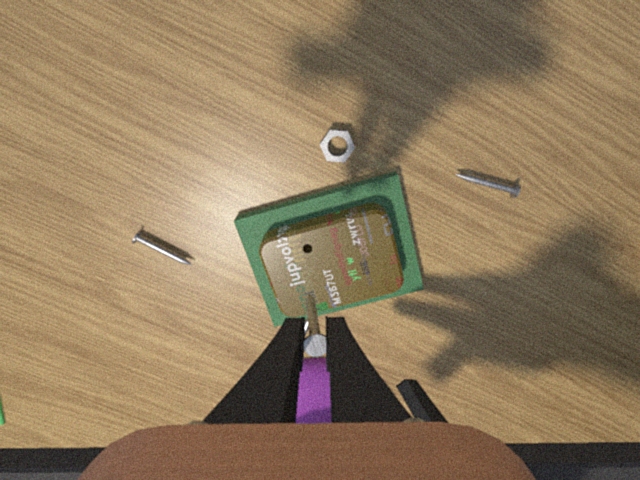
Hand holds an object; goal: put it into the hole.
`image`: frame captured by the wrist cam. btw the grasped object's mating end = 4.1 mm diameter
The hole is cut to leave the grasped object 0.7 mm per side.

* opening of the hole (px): (307, 248)
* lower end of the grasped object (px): (309, 294)
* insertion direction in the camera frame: [0.01, -0.37, 0.93]
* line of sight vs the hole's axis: 23°
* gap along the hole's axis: 51.5 mm
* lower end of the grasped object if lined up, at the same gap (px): (304, 296)
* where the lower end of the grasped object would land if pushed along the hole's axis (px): (311, 246)
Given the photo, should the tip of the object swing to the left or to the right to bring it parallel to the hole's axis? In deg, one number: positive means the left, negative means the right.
-5
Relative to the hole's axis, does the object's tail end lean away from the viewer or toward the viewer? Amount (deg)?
0°
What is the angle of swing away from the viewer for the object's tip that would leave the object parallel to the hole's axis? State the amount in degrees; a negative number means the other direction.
0
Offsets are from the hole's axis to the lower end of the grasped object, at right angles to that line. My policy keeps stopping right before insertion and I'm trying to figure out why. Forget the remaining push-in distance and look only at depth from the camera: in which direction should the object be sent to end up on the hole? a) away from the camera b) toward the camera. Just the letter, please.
a
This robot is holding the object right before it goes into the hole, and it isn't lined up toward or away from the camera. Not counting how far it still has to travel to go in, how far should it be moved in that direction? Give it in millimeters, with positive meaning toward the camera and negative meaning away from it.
-1.2 mm
